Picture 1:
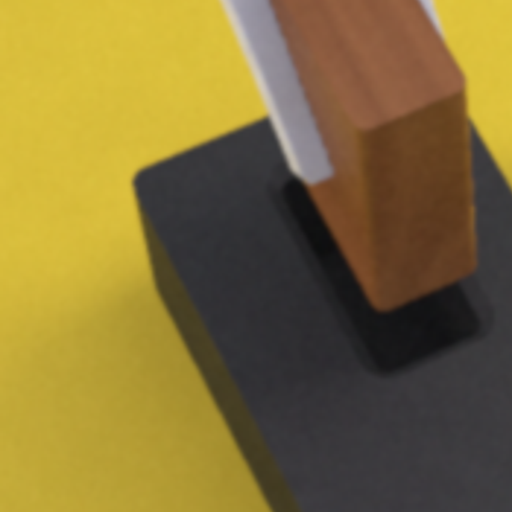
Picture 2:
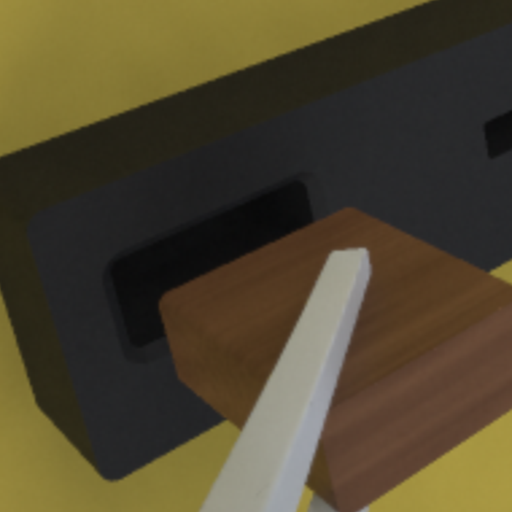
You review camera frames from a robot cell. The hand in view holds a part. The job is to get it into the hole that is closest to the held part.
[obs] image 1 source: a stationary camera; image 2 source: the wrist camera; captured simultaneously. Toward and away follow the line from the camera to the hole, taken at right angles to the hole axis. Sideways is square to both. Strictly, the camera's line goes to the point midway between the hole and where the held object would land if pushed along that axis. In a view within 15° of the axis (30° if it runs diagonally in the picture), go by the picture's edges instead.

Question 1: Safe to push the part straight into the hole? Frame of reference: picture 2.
Yes. It's lined up and straight, so guide it straight in.

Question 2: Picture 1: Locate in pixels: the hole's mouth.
[379, 249]

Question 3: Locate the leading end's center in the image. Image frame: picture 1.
[375, 195]

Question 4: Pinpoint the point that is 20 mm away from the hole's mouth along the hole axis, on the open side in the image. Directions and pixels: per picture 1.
[371, 174]

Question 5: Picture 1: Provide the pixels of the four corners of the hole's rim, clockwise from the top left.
[275, 177], [377, 134], [485, 323], [380, 369]

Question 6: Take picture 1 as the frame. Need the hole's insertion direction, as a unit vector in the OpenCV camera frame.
[-0.03, 0.51, 0.86]

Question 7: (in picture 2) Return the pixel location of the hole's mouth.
[227, 264]

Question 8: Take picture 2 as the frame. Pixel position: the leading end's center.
[272, 290]

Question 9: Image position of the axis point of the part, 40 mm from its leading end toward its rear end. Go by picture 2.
[421, 385]

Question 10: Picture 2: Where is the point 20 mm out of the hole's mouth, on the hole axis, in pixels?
[288, 303]

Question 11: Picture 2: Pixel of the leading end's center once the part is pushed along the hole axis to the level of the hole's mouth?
[228, 262]

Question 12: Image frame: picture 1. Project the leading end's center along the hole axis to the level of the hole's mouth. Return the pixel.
[380, 249]

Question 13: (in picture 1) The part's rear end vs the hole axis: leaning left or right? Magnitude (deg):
0 degrees
